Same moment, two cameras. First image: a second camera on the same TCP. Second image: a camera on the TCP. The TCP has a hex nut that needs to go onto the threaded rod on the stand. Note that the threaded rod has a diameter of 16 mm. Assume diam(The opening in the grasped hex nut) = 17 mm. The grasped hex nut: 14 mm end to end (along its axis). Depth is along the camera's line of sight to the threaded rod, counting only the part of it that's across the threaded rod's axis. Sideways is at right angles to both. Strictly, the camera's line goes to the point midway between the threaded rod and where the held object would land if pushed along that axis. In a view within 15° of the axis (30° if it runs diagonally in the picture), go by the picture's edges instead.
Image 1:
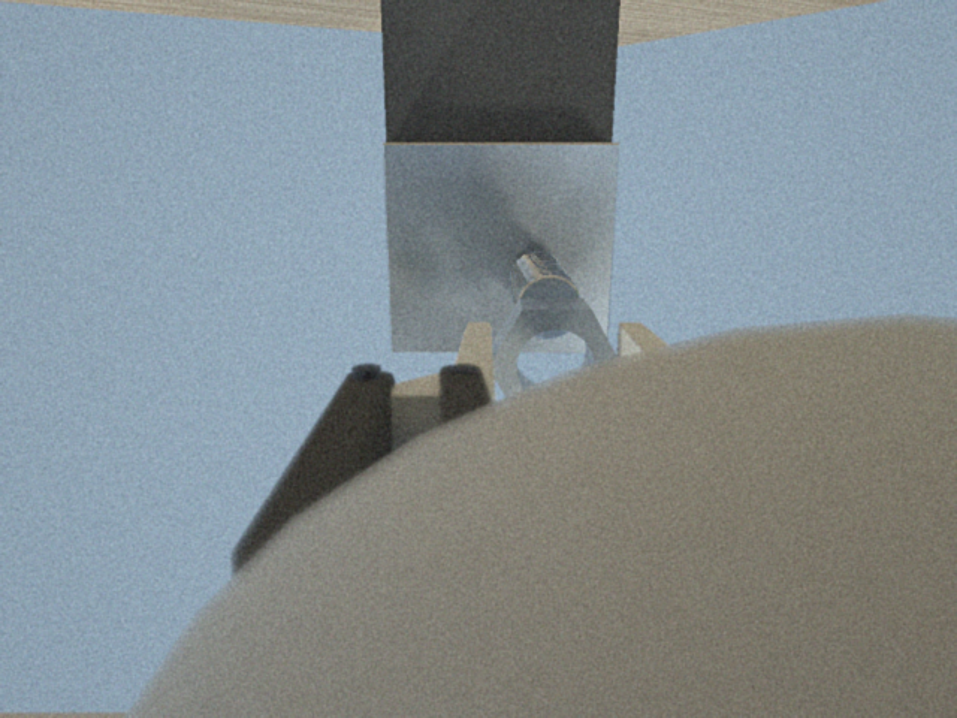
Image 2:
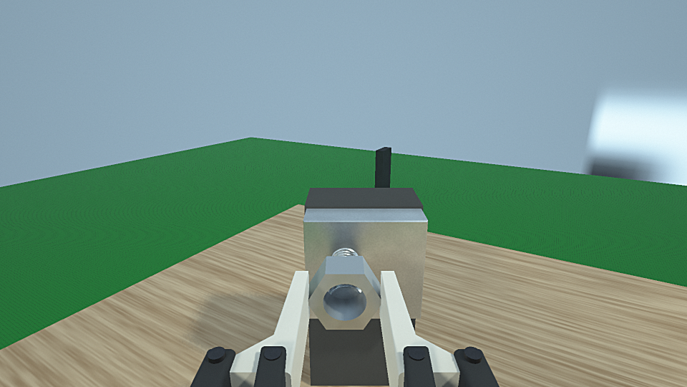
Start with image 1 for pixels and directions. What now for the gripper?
Tilt the hex nut's tail end 2 degrees farther from the camera, pivoting on its leading end. Shift the hex nut 3.6 mm right and 9.7 mm closer to the camera. Then slide it straight on.
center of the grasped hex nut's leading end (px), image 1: (549, 351)
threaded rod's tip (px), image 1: (549, 308)
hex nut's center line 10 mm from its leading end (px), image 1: (553, 362)
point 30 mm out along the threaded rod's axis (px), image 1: (565, 344)
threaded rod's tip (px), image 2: (345, 302)
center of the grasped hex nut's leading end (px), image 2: (344, 282)
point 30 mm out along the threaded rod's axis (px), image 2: (345, 353)
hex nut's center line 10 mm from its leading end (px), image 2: (344, 296)
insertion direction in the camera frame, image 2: [0.00, -0.30, 0.96]
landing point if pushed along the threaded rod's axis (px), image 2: (344, 281)
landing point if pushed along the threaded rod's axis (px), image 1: (549, 350)
